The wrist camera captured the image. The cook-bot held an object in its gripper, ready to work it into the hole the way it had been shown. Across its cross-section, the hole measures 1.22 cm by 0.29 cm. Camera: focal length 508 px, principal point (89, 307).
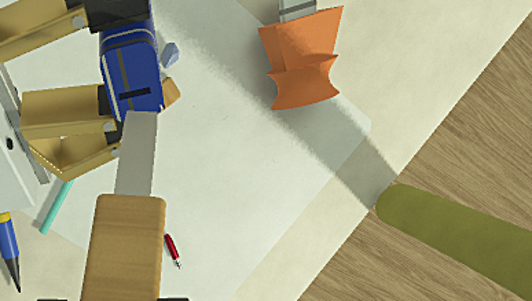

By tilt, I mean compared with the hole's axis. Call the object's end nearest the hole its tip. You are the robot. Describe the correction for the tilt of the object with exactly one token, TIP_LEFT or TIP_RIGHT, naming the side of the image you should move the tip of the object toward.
TIP_LEFT
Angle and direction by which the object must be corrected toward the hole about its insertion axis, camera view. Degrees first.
12° counterclockwise
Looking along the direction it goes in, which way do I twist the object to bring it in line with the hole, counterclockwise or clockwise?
Twist it 12° counterclockwise.
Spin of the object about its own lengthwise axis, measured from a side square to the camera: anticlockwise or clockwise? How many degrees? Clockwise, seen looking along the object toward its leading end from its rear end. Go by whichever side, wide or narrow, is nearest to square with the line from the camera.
Anticlockwise, 3°
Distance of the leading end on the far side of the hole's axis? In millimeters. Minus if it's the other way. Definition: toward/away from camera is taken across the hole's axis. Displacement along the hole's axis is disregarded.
-7
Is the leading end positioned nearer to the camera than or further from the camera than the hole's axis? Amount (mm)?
Nearer, 7 mm
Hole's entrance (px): (134, 93)
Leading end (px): (142, 112)
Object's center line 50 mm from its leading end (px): (128, 225)
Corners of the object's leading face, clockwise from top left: (126, 110), (157, 112), (157, 114), (126, 113)
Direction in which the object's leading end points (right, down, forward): [0.13, -0.86, 0.50]
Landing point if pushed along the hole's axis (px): (139, 76)
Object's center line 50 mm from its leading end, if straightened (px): (151, 226)
